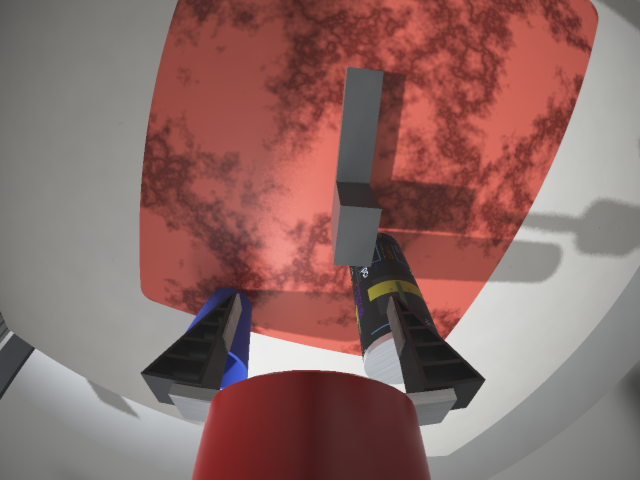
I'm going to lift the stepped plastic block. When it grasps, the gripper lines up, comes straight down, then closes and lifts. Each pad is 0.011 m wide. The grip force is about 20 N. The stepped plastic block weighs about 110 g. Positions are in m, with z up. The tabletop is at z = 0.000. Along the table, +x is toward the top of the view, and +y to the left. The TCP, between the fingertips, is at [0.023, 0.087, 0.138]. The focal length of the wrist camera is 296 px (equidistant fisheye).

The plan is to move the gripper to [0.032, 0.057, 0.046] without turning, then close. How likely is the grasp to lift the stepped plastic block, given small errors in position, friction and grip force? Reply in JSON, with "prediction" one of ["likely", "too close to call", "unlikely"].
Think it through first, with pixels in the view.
Open fingertips: [306, 211] and [403, 214]
Their height above the table: 0.046 m
Way in: clear.
The fingers overlap it by 0.022 m from their tips.
Width at the pads: 0.028 m
Once gripped, the pads press on it head-on.
Weight: about 110 g
Center of mass: [354, 189], 0.012 m horizontally from the middle of where it's gripped
The pads can hold that.
Answer: {"prediction": "likely"}

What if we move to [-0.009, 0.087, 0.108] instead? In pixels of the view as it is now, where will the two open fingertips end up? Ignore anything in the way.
[258, 309] and [372, 311]

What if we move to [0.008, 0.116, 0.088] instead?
[219, 269] and [328, 272]
